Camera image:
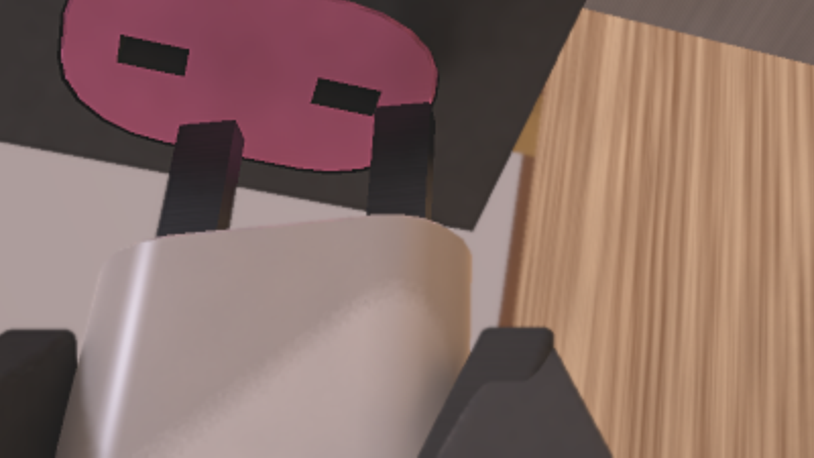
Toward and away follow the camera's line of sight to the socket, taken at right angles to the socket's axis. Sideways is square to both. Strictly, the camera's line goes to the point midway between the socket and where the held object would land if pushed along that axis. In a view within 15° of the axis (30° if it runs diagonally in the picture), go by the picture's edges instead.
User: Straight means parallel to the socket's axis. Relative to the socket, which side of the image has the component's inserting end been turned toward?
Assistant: Left

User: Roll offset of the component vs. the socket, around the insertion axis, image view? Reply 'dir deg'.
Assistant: ccw 22

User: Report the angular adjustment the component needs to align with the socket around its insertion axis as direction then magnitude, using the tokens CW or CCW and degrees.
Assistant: CW 22

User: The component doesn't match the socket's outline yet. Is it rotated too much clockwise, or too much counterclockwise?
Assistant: It's rotated too much counterclockwise.

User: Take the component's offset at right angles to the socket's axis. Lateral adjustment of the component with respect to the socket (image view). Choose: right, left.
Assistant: Left

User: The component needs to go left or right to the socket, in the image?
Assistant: Left

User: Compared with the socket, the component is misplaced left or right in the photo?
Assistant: Right
